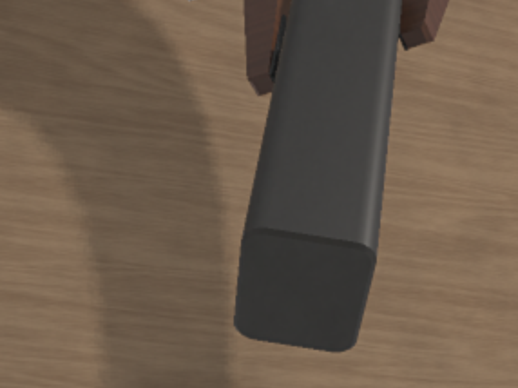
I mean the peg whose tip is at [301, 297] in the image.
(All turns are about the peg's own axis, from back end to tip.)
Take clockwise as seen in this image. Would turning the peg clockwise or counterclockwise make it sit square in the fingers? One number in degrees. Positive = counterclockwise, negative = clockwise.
32
